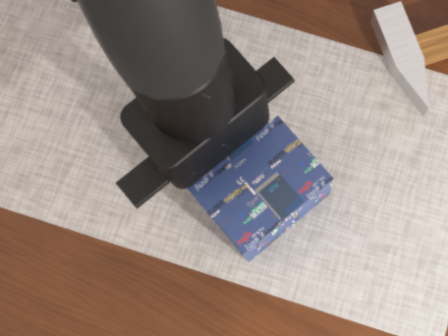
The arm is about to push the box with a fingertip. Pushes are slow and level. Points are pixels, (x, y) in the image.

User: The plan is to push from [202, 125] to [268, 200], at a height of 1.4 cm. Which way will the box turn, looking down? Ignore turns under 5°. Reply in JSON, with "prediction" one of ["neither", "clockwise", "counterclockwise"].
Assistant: {"prediction": "neither"}
